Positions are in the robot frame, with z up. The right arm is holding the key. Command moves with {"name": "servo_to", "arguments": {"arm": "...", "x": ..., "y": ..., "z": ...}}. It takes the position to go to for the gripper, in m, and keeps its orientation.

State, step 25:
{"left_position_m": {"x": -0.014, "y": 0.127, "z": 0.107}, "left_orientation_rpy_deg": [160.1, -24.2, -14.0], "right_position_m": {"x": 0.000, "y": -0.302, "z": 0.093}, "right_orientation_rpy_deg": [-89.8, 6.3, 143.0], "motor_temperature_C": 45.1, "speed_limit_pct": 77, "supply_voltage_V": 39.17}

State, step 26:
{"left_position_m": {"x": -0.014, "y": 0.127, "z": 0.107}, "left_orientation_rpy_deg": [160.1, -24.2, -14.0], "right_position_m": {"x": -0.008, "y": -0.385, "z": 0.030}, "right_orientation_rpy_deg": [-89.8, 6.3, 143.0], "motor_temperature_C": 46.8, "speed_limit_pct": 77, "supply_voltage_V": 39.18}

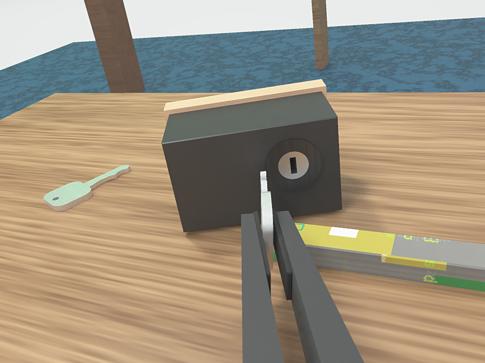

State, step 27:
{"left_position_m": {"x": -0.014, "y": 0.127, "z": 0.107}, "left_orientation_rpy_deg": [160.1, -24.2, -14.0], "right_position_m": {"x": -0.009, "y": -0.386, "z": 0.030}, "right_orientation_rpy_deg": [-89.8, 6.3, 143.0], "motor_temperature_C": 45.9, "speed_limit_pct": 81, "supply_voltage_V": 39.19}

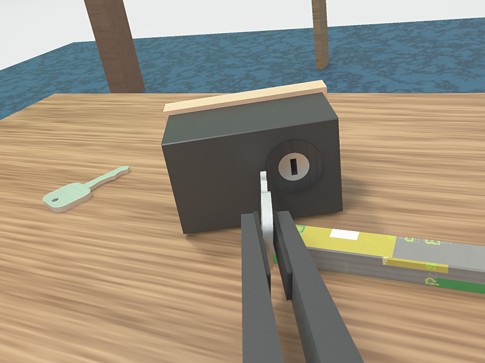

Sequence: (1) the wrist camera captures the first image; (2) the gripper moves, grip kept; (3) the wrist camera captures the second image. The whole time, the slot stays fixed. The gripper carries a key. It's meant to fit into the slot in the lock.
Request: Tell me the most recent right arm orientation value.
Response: [-89.8, 6.3, 143.0]
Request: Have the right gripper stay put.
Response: {"name": "servo_to", "arguments": {"arm": "right", "x": -0.009, "y": -0.386, "z": 0.030}}
